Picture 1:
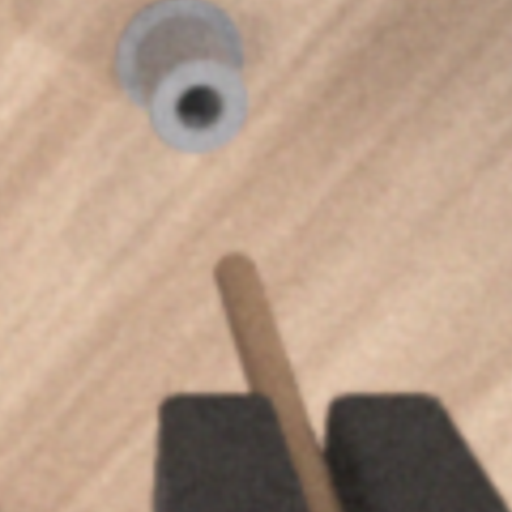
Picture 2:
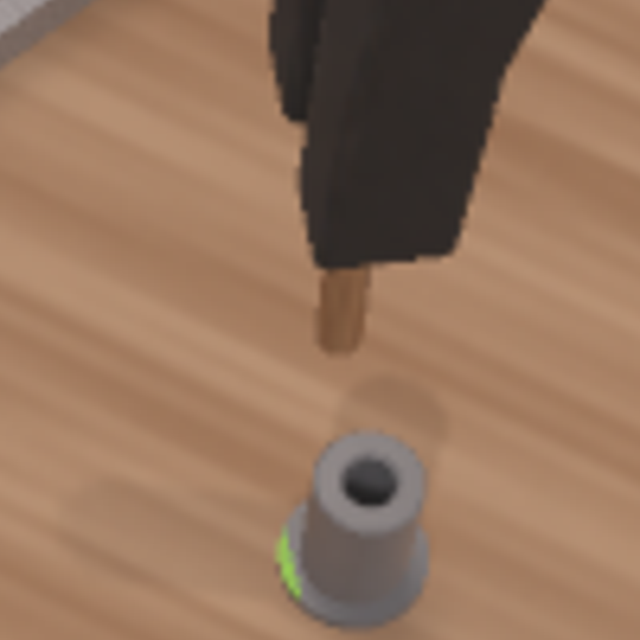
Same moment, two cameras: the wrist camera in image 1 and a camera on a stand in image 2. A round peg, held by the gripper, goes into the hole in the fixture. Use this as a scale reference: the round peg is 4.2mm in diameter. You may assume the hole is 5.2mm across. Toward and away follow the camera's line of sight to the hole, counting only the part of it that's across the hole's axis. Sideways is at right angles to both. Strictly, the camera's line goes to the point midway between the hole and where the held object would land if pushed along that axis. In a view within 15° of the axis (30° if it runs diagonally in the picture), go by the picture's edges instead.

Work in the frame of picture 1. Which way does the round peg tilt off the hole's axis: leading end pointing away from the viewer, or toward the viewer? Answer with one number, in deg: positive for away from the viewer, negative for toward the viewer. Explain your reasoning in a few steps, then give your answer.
Leading end at [235, 271]
30 mm back along its center line: [288, 435]
If it were straight, that would be at [290, 426]
The difference has a component of 8.2 px away from the viewer
At about 10.24 px/mm, that's 8.2 / 10.24 = 0.8 mm
Its tail end leans asin(0.8 / 30) = 2° that way, so its leading end points toward the viewer
Answer: -2
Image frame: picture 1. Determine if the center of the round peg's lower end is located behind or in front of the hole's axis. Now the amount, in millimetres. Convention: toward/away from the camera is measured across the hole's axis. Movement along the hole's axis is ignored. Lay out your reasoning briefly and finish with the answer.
Picture 1: leading end at [235, 271], hole at [199, 108]
Picture 2: leading end at [339, 335], hole at [370, 480]
Let g be the gap along the axis, d the offset away from picture 1's camera, and s the offset to the right in picture 1
s ≈ -2.4 mm
In picture 1 it looks 16.0 mm out along the axis: 0.38 g + 0.93 d + 0.01 s = 16.0
In picture 2 it looks 12.0 mm out along the axis: 0.45 g - 0.62 d - 0.64 s = 12.0
Solving: g = 30.1 mm, d = 4.9 mm
Answer: behind, 4.9 mm
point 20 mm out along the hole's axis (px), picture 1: [226, 178]
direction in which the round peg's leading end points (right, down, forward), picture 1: [0.00, -0.49, 0.87]
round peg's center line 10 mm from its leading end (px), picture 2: [346, 279]
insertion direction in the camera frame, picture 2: [-0.05, 0.39, 0.92]
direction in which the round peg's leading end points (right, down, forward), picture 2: [-0.02, 0.38, 0.92]
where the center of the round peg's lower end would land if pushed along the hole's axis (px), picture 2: [311, 486]
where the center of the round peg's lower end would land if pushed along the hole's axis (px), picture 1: [194, 156]
